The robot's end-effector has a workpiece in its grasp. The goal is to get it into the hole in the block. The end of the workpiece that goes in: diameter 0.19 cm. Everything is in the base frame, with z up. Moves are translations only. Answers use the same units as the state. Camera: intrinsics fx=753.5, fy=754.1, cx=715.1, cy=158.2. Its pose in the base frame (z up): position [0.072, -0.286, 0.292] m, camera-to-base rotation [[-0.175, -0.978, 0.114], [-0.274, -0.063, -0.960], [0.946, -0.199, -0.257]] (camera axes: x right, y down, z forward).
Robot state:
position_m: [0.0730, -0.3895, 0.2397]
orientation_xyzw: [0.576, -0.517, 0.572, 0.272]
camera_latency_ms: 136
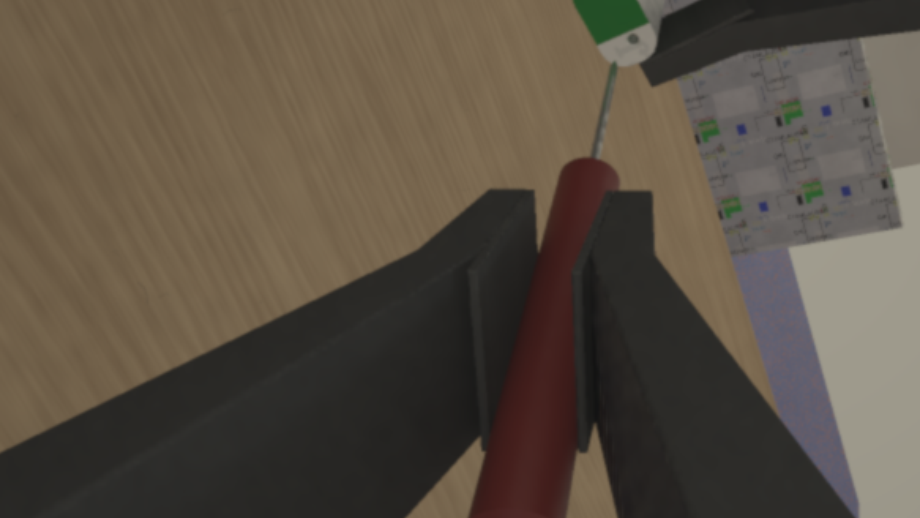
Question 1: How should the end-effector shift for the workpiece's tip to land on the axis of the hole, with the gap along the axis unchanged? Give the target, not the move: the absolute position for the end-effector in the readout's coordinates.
[0.0727, -0.3901, 0.2423]

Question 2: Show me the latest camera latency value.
136 ms

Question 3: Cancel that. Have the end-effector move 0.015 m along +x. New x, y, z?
[0.0880, -0.3895, 0.2397]
